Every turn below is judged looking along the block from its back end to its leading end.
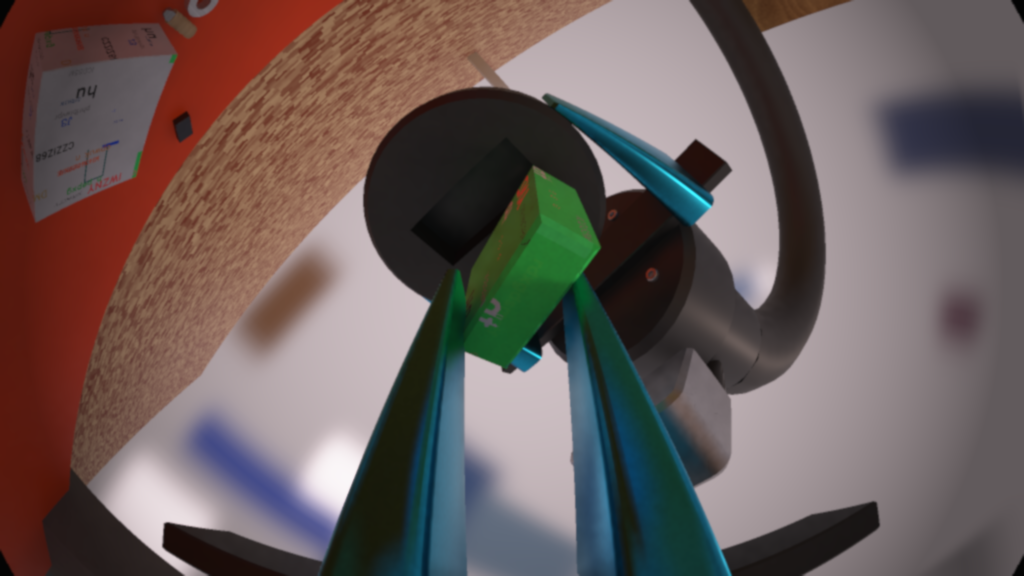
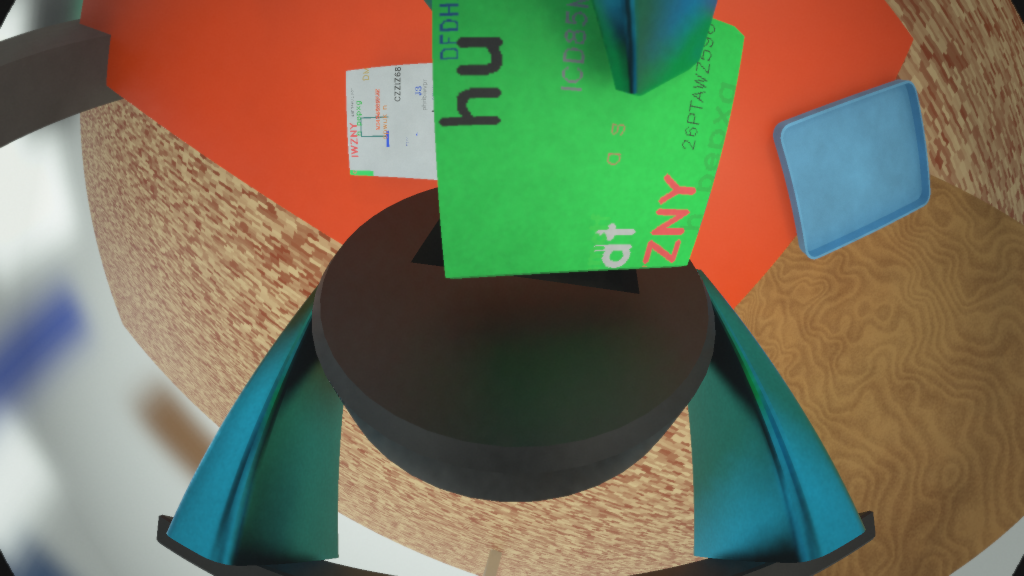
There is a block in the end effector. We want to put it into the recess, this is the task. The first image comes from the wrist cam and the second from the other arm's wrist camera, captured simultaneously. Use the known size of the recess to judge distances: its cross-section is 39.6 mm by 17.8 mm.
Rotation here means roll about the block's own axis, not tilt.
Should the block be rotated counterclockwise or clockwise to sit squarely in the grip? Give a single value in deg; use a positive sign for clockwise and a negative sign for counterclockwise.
-31
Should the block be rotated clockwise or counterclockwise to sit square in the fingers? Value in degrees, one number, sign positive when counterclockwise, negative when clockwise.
31
